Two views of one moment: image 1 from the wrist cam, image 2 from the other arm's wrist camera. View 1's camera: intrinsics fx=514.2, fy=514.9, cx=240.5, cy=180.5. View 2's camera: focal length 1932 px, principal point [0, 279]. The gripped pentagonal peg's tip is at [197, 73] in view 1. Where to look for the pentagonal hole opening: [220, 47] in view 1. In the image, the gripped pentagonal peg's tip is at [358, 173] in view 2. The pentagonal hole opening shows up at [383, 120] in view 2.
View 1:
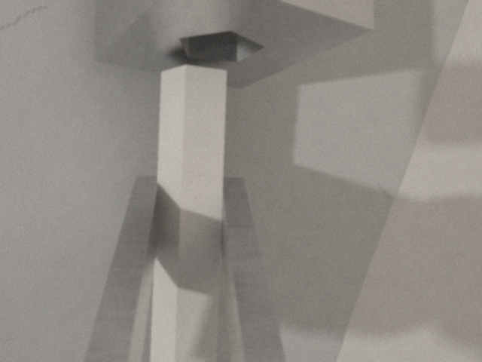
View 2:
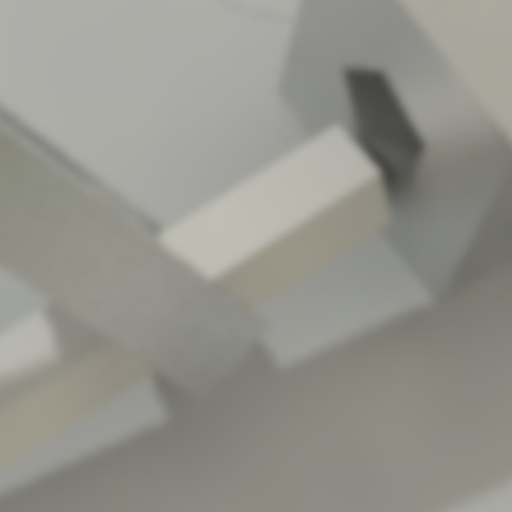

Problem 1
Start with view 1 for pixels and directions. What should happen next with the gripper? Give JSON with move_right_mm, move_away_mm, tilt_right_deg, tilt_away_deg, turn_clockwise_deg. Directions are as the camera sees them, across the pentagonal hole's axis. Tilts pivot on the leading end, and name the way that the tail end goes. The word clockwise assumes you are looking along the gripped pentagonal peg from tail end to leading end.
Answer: {"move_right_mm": 5.3, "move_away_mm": -11.6, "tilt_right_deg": 1, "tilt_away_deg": -5, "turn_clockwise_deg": 27}
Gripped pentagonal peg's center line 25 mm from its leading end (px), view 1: [193, 175]
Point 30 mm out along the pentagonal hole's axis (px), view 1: [218, 181]
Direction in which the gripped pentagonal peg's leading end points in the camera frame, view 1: [0.03, -1.00, 0.02]
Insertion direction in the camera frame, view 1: [0.01, -0.99, 0.11]
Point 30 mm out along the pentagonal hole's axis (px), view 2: [204, 220]
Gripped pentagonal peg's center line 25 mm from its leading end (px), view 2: [216, 262]
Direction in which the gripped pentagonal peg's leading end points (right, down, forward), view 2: [0.84, -0.52, 0.13]
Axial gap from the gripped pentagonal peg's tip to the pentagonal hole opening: 2.4 mm
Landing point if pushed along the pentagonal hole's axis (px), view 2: [371, 165]
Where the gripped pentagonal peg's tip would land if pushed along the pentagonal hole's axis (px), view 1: [197, 64]

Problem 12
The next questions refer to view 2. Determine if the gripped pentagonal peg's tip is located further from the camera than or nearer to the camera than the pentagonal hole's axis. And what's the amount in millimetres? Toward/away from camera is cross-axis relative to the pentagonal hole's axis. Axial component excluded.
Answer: 11.8 mm further
